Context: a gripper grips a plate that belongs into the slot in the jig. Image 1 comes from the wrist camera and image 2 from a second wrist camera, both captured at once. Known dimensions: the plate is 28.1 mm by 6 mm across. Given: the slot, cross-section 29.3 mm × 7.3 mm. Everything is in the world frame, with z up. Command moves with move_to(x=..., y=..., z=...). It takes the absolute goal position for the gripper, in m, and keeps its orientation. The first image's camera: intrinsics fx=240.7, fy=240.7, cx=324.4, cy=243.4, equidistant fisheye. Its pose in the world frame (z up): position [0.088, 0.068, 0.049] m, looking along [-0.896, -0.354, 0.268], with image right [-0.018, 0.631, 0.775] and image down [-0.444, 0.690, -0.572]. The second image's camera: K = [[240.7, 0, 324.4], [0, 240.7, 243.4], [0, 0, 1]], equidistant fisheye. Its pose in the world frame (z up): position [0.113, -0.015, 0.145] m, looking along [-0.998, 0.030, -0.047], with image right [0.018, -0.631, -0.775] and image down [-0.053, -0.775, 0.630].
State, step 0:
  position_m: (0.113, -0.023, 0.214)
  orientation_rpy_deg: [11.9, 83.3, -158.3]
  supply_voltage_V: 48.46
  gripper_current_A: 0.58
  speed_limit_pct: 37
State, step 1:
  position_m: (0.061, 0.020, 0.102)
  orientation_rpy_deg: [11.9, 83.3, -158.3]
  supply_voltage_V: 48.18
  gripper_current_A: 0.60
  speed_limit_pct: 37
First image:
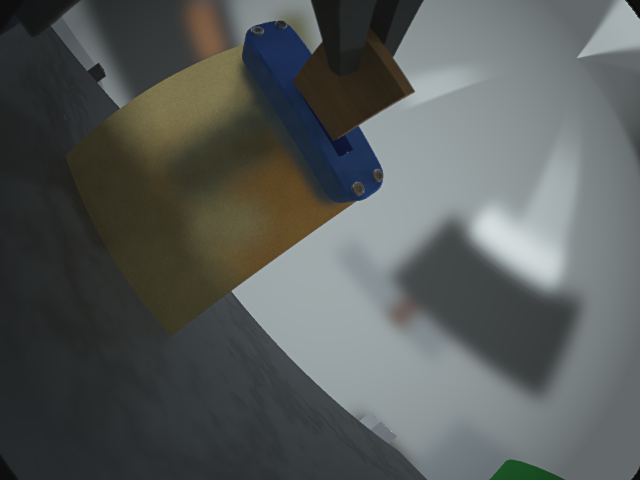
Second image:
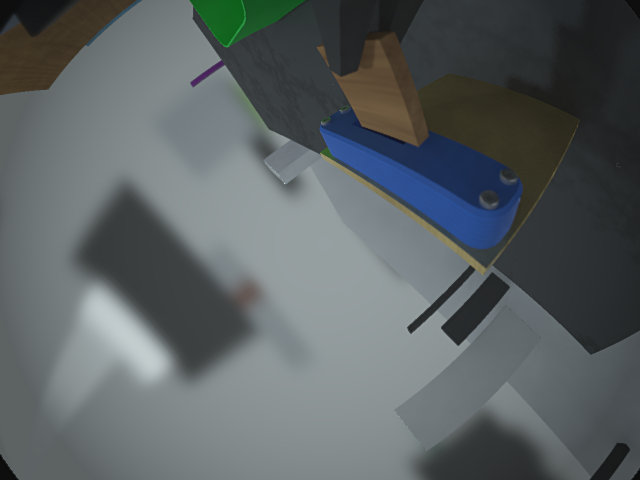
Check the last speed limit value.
37%
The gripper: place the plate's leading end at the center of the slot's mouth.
move_to(x=0.057, y=0.024, z=0.103)
